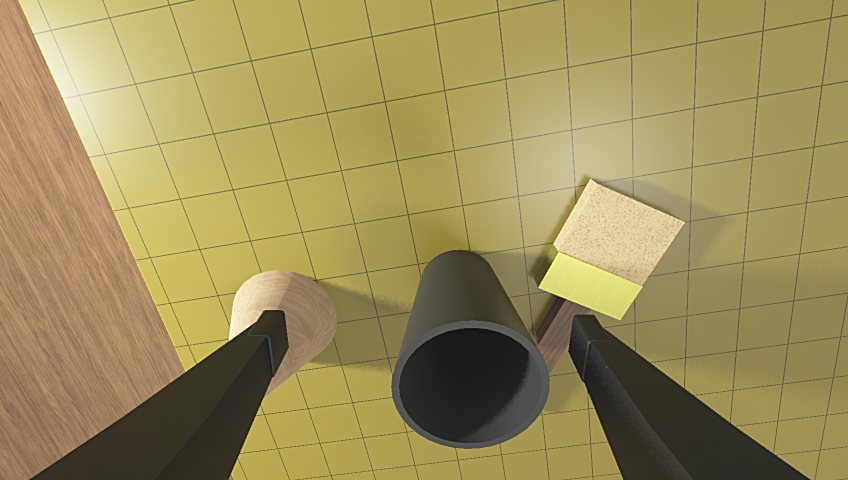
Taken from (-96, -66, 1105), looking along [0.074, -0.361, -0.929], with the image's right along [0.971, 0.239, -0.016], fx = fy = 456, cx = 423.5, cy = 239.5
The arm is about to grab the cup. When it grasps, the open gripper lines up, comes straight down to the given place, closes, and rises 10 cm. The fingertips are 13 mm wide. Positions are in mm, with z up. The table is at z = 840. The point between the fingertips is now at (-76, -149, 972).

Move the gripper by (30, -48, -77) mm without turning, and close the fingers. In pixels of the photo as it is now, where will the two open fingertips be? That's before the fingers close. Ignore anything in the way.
(373, 336) and (552, 339)

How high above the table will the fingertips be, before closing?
55 mm

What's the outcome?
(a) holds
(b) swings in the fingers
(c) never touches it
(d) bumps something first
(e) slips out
a
